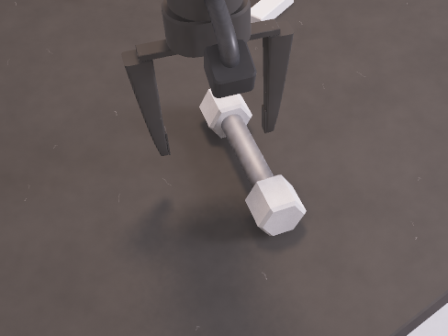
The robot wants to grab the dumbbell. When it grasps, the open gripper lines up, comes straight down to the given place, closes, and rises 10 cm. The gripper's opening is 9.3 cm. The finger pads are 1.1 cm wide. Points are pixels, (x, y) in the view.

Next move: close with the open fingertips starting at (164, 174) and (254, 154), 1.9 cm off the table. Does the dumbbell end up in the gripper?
No.
